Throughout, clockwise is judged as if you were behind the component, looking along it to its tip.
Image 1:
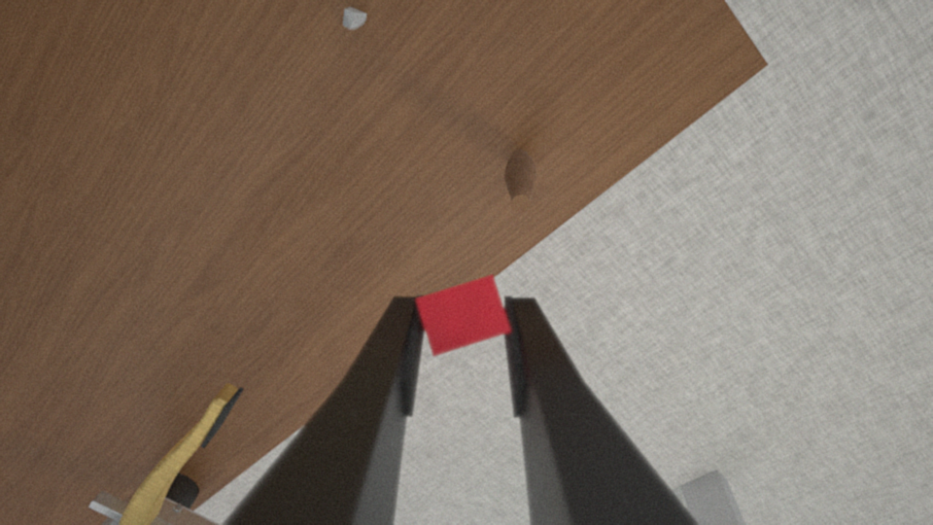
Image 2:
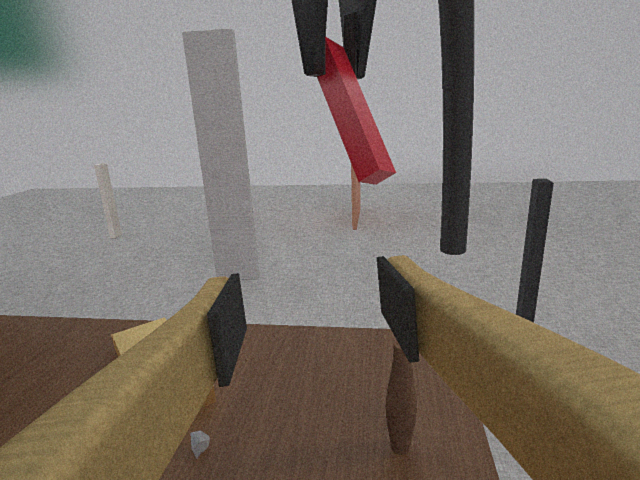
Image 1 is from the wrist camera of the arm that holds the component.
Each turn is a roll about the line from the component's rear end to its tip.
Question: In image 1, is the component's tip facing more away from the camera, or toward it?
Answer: away
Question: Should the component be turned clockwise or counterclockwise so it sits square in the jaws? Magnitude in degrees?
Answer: clockwise, 18°
